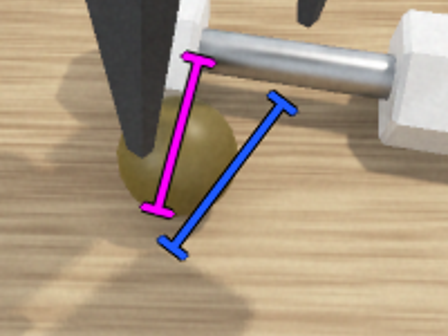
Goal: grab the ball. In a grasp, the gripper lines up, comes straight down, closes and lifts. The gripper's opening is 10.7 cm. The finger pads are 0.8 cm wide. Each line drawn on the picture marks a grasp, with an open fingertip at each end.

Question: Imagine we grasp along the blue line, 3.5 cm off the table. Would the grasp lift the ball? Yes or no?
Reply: No
